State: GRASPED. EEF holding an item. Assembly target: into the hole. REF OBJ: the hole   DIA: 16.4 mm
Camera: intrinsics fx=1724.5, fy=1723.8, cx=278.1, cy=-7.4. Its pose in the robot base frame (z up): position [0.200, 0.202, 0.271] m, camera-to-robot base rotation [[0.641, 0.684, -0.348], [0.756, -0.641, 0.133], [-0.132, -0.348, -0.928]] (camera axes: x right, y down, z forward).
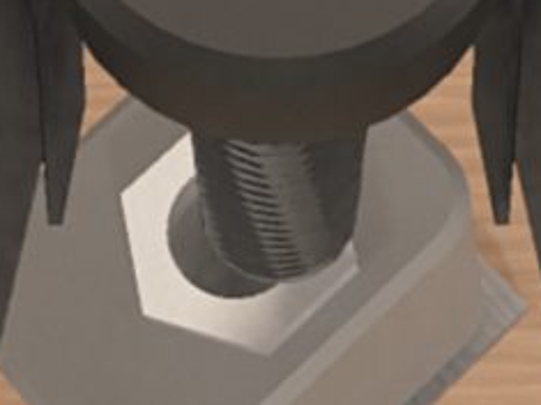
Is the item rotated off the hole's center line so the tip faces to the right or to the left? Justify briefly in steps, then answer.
Tip at (278, 209)
30 mm back along its center line: (278, 103)
If it were straight, that would be at (231, 127)
The difference has a component of 46.4 px to the right
At about 11.71 px/mm, that's 46.4 / 11.71 = 4.0 mm
Its tail end leans asin(4.0 / 30) = 8° that way, so its tip points to the left
So: Left
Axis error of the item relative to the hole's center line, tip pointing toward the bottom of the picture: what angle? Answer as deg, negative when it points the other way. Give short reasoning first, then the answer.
Tip at (278, 209)
30 mm back along its center line: (278, 103)
If it were straight, that would be at (231, 127)
The difference has a component of 22.9 px toward the top of the picture
At about 11.36 px/mm, that's 22.9 / 11.36 = 2.0 mm
Its tail end leans asin(2.0 / 30) = 4° that way, so its tip points toward the bottom of the picture
So: +4
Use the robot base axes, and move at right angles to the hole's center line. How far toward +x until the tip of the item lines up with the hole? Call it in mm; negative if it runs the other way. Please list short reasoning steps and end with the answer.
Move to the right ≈ -8.0 mm, along [0.65, 0.76, 0.00]
Move toward the bottom of the picture ≈ -3.7 mm, along [0.76, -0.65, 0.00]
x: -8.0 × 0.65 + -3.7 × 0.76 = -8.0 mm
So: -8.0
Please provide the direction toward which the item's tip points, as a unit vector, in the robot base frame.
[-0.03, -0.14, -0.99]
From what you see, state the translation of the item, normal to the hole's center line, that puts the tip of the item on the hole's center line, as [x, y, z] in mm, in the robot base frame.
[-8.0, -3.7, 0.0]
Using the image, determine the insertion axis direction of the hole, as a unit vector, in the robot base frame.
[0.00, 0.00, -1.00]
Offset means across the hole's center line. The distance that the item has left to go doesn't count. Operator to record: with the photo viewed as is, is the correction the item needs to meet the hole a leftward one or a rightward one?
Leftward
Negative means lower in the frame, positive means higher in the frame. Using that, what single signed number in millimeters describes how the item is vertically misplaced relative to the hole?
-3.7 mm
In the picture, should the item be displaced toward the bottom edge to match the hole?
No
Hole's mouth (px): (236, 227)
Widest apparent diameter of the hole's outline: 144 px
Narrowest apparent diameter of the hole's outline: 137 px
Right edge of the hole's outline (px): (307, 225)
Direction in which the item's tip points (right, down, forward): [0.00, 0.41, 0.91]
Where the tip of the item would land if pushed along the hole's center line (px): (306, 258)
